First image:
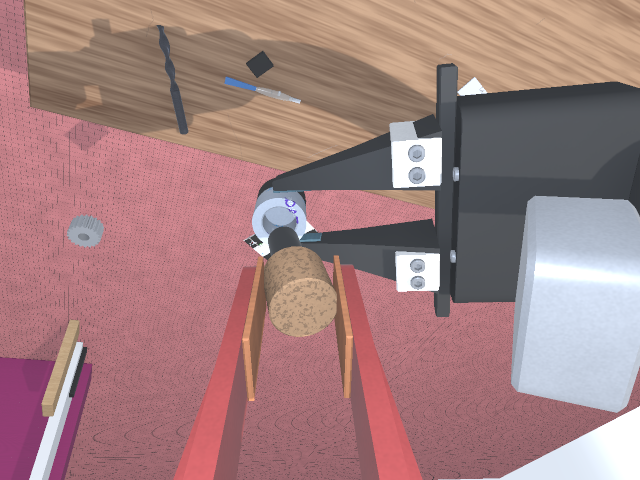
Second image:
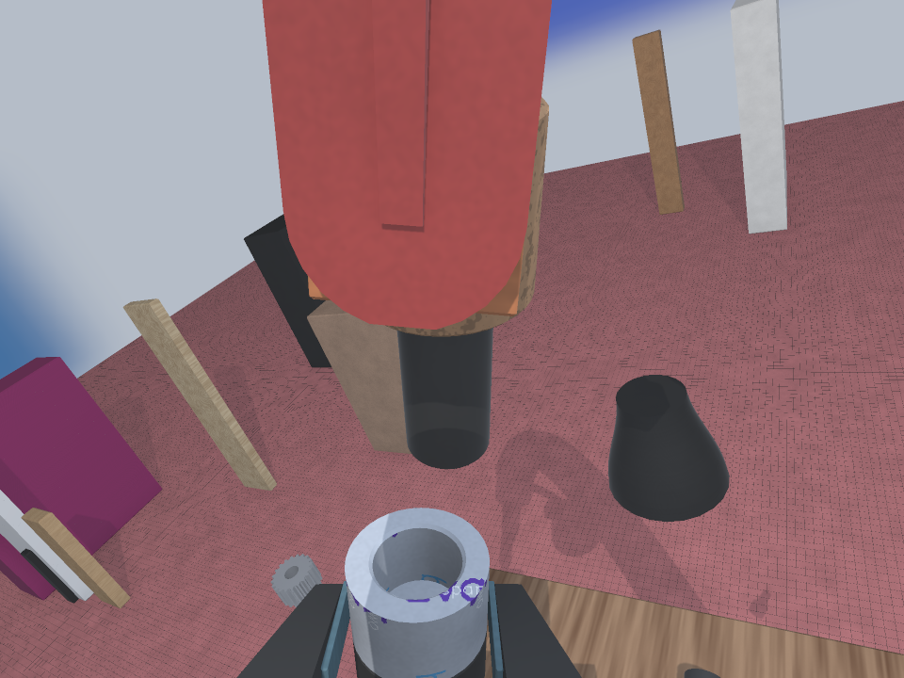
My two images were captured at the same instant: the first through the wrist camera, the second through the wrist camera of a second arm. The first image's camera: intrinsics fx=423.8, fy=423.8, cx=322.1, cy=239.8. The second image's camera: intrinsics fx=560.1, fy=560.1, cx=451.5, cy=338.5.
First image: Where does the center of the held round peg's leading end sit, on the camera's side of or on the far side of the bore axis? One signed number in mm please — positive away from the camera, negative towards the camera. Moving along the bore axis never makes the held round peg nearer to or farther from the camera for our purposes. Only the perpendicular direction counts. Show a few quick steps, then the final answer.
The first image: leading end at (282, 238), bore at (279, 223)
The second image: leading end at (448, 444), bore at (417, 558)
Let g be the gap along the axis, d the offset away from the first image's camera, and s the offset to the right in the first image
s ≈ 1.7 mm
In the first image it looks 5.2 mm out along the axis: 0.43 g + 0.9 d - 0.01 s = 5.2
In the second image it looks 13.6 mm out along the axis: 0.68 g + 0.23 d - 0.7 s = 13.6
Solving: g = 23.6 mm, d = -5.5 mm
So: -5.5
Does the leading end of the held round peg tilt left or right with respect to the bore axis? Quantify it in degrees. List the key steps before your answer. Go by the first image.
Leading end at (282, 238)
30 mm back along its center line: (296, 284)
If it were straight, that would be at (279, 286)
The difference has a component of 17.7 px right
At about 3.47 px/mm, that's 17.7 / 3.47 = 5.1 mm
Its rear end leans asin(5.1 / 30) = 10° that way, so its leading end points left
So: Left, 10 deg
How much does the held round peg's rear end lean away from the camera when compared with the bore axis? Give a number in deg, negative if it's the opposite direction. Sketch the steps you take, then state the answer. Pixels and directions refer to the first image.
Leading end at (282, 238)
30 mm back along its center line: (296, 284)
If it were straight, that would be at (279, 286)
The difference has a component of 2.2 px towards the camera
At about 2.91 px/mm, that's 2.2 / 2.91 = 0.8 mm
Its rear end leans asin(0.8 / 30) = 2° that way, so its leading end points away from the camera
So: -2
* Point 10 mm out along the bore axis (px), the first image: (278, 234)
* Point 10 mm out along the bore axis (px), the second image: (415, 508)
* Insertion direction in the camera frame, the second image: [0.00, 0.90, 0.44]
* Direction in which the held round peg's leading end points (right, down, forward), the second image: [0.01, 0.81, 0.58]
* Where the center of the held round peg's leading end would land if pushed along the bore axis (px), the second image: (448, 574)
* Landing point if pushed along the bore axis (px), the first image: (284, 211)
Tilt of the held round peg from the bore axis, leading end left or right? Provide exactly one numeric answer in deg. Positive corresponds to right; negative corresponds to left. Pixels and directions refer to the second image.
1
